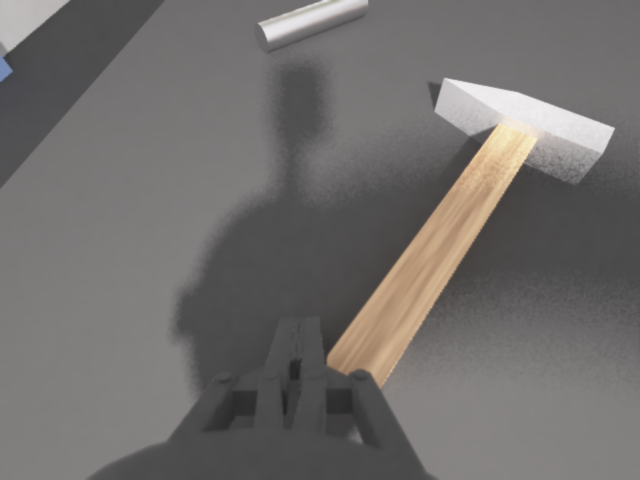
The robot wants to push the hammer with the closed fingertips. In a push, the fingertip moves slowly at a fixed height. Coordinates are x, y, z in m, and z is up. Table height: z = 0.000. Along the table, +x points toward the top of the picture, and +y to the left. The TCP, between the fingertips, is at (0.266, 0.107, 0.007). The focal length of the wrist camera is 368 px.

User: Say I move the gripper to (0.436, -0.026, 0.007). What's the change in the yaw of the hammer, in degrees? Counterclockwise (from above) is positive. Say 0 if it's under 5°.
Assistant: -34

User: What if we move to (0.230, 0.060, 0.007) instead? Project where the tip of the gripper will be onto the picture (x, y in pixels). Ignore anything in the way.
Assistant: (415, 413)
